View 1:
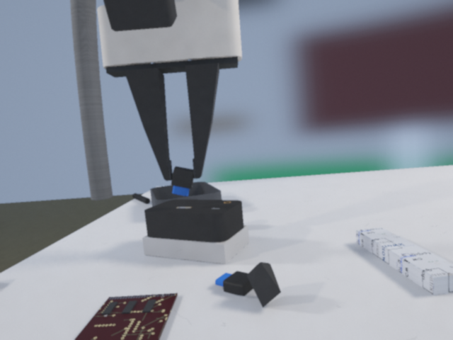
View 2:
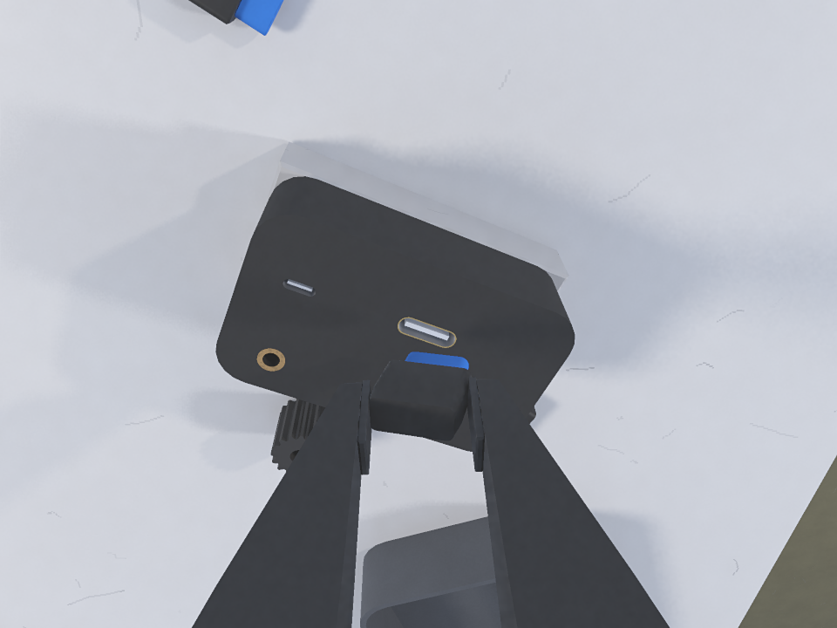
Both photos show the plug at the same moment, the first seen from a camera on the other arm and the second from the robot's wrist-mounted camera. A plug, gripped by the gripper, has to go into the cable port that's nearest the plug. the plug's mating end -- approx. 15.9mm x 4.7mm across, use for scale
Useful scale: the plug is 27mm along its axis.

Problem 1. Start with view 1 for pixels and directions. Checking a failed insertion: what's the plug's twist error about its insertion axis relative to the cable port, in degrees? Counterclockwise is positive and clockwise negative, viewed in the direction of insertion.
25°
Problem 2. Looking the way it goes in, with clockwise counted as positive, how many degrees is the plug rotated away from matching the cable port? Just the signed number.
-25
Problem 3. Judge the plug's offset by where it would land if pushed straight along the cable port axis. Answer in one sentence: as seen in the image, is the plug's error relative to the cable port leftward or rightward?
Its error is leftward.
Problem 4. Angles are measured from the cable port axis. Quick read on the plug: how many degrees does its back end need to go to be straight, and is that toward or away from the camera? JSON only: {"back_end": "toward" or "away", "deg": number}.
{"back_end": "away", "deg": 11}
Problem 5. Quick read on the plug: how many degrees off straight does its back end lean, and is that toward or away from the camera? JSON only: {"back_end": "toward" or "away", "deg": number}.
{"back_end": "toward", "deg": 11}
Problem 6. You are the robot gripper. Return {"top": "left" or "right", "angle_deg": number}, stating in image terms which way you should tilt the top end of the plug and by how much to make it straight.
{"top": "left", "angle_deg": 14}
